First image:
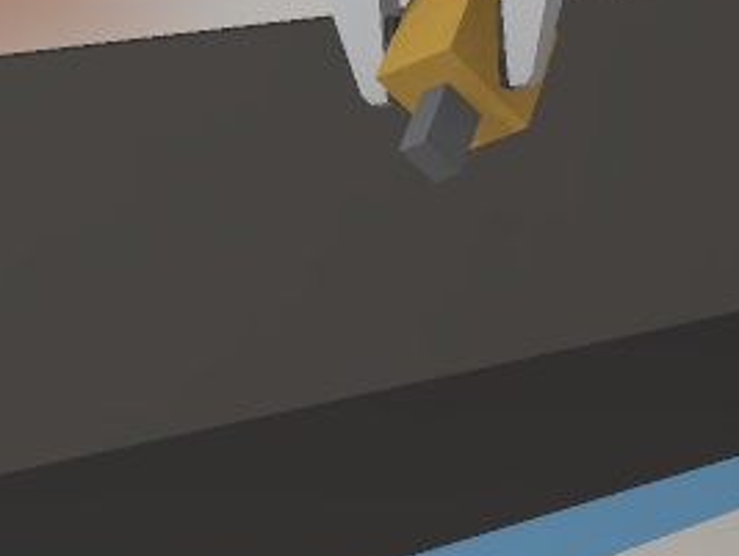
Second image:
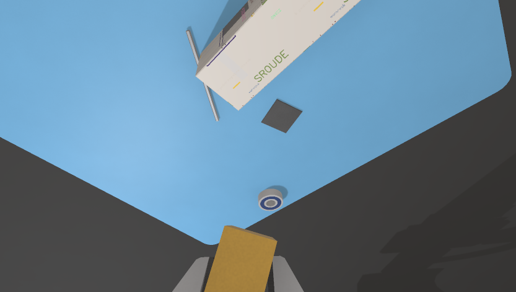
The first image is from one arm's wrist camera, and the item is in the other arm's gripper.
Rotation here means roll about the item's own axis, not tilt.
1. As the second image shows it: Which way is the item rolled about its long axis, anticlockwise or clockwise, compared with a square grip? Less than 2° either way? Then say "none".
Clockwise

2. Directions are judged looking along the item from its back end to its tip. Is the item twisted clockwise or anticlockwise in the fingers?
Clockwise

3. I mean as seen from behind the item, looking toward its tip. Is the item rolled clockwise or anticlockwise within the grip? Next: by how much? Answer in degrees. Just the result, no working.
17° clockwise

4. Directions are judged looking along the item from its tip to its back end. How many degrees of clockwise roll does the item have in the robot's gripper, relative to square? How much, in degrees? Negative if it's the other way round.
-17
